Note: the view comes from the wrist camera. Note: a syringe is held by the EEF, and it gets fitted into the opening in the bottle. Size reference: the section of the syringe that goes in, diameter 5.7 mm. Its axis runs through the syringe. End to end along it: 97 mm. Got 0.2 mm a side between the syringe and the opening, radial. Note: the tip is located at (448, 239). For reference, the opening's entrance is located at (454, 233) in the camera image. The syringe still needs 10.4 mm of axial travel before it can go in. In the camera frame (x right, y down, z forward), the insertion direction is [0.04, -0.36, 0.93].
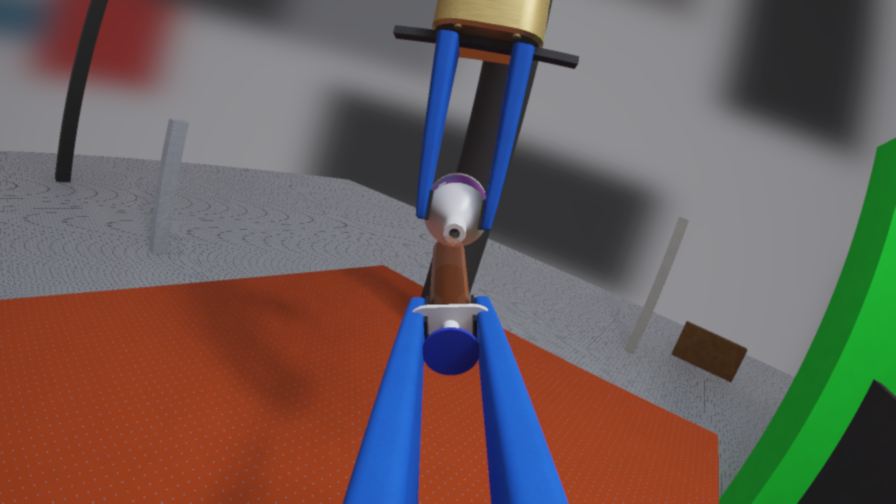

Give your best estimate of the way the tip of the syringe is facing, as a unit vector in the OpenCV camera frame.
[-0.01, -0.40, 0.92]

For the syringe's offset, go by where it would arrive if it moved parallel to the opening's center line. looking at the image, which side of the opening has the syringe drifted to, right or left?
left

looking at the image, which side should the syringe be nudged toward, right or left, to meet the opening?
right

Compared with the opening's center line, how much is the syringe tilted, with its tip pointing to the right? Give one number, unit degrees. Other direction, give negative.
-3

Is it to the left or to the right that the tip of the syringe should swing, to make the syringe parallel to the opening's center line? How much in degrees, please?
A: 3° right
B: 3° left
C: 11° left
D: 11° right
A

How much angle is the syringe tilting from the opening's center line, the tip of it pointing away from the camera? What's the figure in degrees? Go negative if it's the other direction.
-2

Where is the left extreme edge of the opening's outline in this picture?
(448, 233)

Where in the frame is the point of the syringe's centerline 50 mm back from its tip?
(449, 284)

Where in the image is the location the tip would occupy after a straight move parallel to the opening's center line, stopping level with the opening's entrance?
(449, 232)
